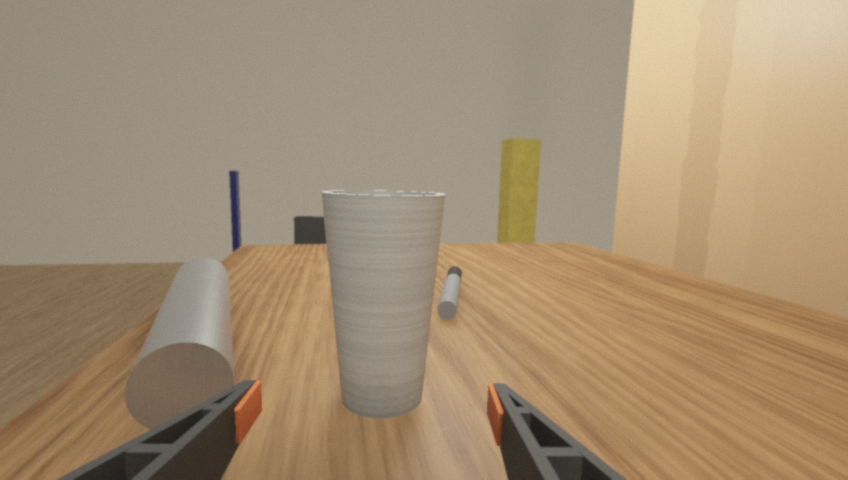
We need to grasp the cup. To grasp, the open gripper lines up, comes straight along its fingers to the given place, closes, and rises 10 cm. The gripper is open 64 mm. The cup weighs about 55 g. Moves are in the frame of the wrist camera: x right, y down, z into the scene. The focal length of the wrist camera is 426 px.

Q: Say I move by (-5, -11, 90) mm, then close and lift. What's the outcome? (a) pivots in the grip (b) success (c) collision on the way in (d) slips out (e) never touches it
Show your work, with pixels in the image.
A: Open fingertips: (321, 306) and (451, 309)
Their height above the table: 50 mm
Way in: clear.
The fingers overlap it by 19 mm from their tips.
Width at the pads: 48 mm
Once gripped, the pads press on it about 20° from head-on.
Weight: about 55 g
Center of mass: (383, 299)
The pads can hold that.
Answer: b

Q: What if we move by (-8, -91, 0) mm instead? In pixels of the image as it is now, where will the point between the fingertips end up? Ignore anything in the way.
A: (348, 77)

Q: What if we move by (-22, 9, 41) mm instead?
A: (329, 379)

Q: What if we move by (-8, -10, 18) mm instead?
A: (357, 347)

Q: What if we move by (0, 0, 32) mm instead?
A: (385, 364)

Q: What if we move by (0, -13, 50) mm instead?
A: (389, 318)

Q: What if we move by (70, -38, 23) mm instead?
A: (590, 259)
